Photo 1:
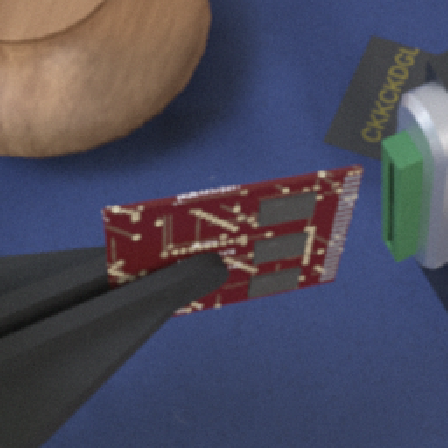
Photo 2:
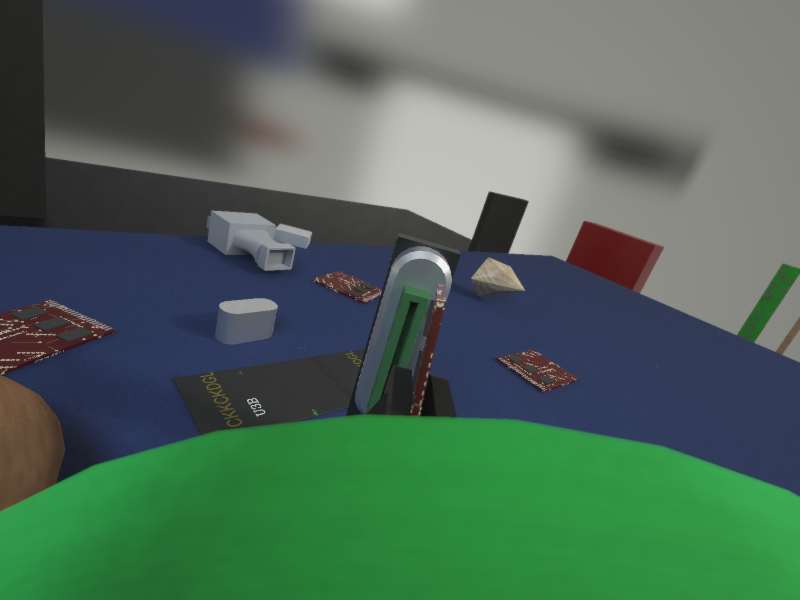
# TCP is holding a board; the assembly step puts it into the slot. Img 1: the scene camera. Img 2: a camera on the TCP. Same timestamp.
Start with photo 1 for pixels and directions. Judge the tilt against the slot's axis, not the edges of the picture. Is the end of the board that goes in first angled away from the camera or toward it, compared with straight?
away
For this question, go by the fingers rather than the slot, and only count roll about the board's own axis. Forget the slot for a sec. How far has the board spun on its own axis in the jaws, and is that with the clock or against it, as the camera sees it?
4 degrees against the clock
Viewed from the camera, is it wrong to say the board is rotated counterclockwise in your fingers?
No
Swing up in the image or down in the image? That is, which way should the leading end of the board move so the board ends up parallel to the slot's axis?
up
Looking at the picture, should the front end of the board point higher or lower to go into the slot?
higher
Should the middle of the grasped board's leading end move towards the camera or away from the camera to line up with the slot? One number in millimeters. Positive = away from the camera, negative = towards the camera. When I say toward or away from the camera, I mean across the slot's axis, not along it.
+14
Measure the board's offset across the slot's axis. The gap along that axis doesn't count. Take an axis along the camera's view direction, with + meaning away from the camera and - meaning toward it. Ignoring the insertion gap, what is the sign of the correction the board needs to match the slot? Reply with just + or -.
+
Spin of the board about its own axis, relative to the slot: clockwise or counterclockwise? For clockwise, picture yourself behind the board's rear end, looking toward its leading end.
counterclockwise
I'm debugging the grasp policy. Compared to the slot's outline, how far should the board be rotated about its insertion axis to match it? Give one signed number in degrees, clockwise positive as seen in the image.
5°
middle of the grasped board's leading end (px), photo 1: [347, 227]
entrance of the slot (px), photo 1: [389, 207]
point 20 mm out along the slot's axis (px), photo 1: [315, 242]
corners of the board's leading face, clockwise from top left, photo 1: [361, 165], [363, 171], [334, 281], [332, 275]
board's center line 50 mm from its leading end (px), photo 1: [118, 272]
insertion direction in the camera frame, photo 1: [0.87, -0.42, 0.24]
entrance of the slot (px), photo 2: [395, 361]
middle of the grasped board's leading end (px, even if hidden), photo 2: [424, 354]
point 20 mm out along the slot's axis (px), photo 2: [393, 395]
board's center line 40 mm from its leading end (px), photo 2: [417, 399]
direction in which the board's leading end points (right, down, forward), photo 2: [0.10, -0.09, 0.99]
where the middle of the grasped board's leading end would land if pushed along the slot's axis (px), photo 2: [423, 333]
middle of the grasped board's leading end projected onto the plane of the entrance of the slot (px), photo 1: [402, 201]
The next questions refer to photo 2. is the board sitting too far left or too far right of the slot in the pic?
too far right
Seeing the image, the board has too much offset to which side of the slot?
The right
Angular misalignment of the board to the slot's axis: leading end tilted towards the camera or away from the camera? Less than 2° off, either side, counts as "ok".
away
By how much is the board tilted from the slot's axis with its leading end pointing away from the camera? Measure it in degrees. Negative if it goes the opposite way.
+15
